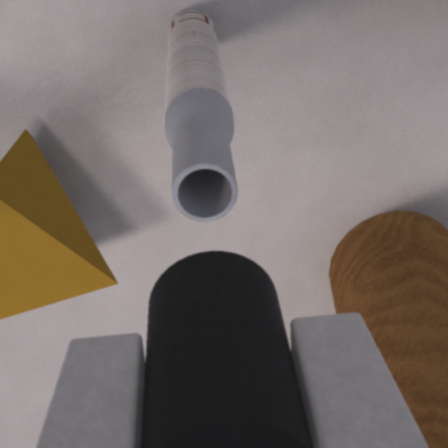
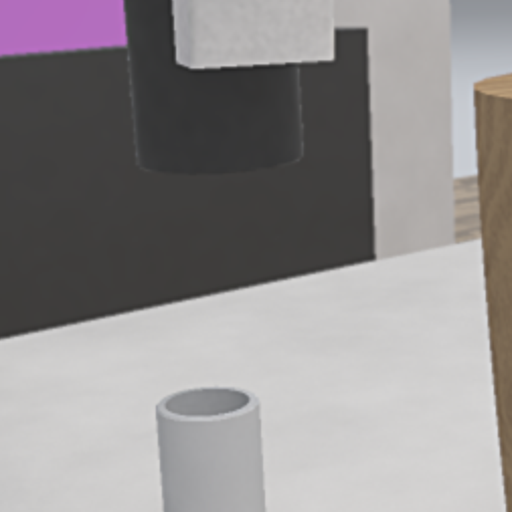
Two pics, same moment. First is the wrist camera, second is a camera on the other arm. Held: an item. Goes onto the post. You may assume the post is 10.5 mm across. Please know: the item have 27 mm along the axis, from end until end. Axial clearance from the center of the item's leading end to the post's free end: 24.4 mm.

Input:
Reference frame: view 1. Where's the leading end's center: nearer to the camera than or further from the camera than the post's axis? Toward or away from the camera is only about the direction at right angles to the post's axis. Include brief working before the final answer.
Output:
View 1: leading end at [213, 305], post at [205, 193]
View 2: leading end at [220, 161], post at [207, 402]
Let g be the gap along the axis, d the offset away from view 1's camera, and s the offset to the right in view 1
s ≈ -0.1 mm
In view 1 it looks 13.9 mm out along the axis: 0.46 g + 0.89 d = 13.9
In view 2 it looks 23.3 mm out along the axis: 0.95 g + 0.06 d + 0.31 s = 23.3
Solving: g = 24.4 mm, d = 3.0 mm
Answer: further
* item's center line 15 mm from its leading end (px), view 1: [221, 393]
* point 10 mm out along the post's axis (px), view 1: [207, 226]
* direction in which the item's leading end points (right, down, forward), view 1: [-0.07, -0.34, 0.94]
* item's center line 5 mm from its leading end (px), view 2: [217, 110]
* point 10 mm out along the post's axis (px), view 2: [201, 307]
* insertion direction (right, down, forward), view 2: [0.03, 0.97, 0.24]
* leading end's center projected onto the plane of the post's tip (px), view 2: [235, 398]
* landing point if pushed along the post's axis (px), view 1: [205, 209]
